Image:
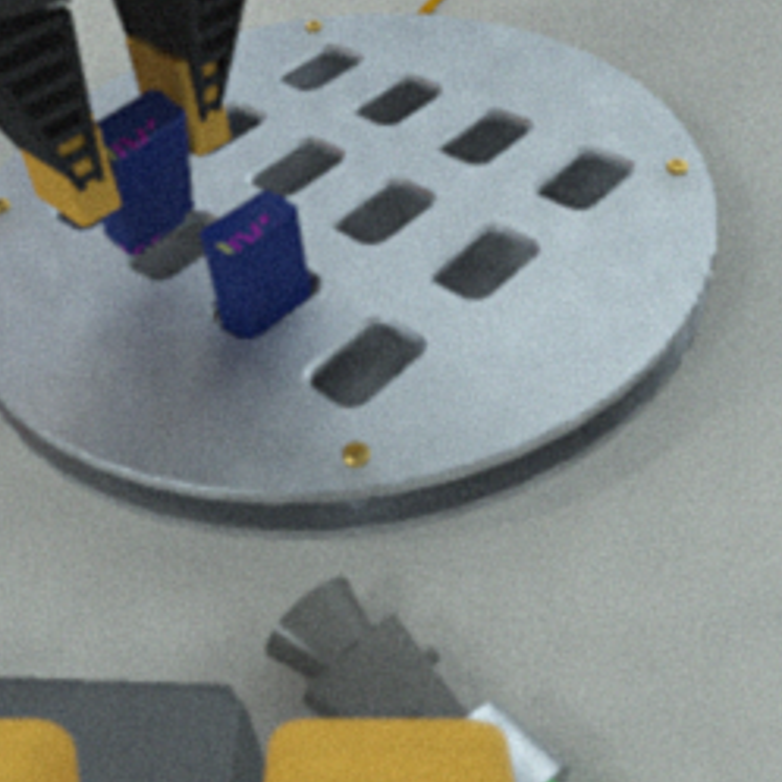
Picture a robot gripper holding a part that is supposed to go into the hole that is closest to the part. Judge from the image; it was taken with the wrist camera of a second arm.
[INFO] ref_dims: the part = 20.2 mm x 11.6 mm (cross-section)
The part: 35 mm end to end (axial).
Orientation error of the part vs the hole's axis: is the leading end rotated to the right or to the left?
left
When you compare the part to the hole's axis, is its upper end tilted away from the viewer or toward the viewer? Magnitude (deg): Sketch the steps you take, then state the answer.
If it were straight, the part would be seen about 54° from end-on
It's seen about 39° from end-on
Its upper end leans 54 - 39 = 15° toward the viewer, so its leading end points away from the viewer
Final answer: toward, 15°
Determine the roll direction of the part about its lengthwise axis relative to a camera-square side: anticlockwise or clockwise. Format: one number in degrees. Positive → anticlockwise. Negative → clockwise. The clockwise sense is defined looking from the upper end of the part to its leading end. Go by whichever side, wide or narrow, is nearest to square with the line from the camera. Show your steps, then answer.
Across its leading end, its midline runs from [118, 244] to [181, 201]
Square to the camera, that would run from [109, 228] to [190, 217]
So it's rolled about 33° anticlockwise
Final answer: +33
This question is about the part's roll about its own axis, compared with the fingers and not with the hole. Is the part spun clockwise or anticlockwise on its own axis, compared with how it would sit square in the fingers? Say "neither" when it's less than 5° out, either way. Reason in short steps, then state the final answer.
Across its leading end, its midline runs from [118, 244] to [181, 201]
Square in the fingers, that would run from [117, 244] to [181, 201]
So it's rolled about 0°
Final answer: neither
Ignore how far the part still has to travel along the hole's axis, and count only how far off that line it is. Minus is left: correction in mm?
5.1 mm
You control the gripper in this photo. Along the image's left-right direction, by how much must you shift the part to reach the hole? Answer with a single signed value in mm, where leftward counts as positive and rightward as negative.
-5.1 mm
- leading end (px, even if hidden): [150, 222]
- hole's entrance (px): [178, 243]
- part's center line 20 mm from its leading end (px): [141, 166]
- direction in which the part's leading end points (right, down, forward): [-0.07, 0.60, 0.80]
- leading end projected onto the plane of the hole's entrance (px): [158, 250]
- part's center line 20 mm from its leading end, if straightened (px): [130, 153]
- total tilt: 16°
